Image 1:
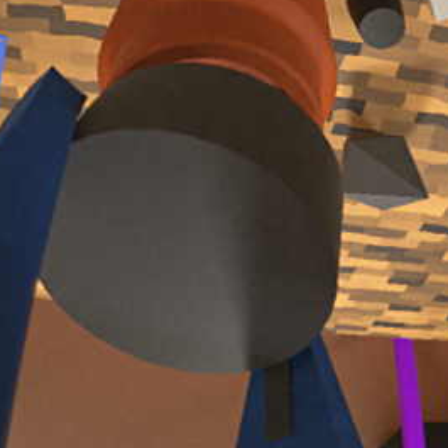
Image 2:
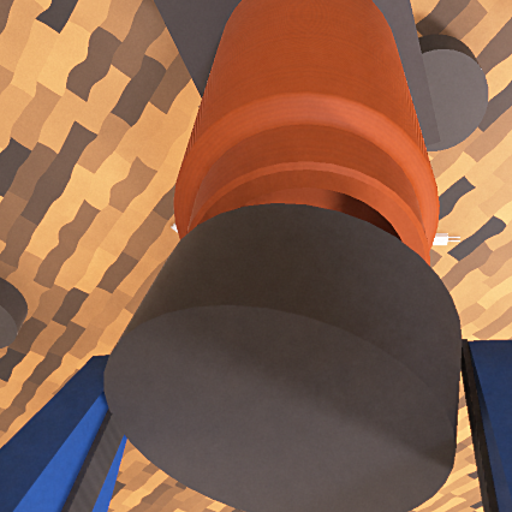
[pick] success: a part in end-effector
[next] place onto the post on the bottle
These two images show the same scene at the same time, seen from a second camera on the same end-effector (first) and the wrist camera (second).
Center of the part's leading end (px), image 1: (202, 191)
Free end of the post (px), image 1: (209, 137)
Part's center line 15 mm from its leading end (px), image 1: (179, 249)
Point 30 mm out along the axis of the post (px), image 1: (194, 265)
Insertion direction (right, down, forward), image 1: [0.06, -0.73, 0.69]
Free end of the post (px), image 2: (307, 278)
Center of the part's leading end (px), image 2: (308, 333)
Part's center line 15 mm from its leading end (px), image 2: (286, 406)
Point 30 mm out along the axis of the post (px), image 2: (306, 409)
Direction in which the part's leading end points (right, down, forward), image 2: [0.17, -0.72, 0.68]
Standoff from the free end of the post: 14.0 mm
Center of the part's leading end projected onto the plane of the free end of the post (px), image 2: (308, 279)
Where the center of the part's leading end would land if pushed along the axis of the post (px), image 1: (209, 138)
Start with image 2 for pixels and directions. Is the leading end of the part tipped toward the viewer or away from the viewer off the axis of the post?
Toward
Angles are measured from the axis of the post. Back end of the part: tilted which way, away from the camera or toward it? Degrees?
Away from the camera, 2°
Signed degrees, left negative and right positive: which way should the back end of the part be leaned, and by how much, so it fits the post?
+12°
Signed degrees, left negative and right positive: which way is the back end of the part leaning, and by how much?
-12°
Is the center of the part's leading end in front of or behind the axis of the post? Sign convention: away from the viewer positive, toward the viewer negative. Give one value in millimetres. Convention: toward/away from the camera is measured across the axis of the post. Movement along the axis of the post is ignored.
0.1
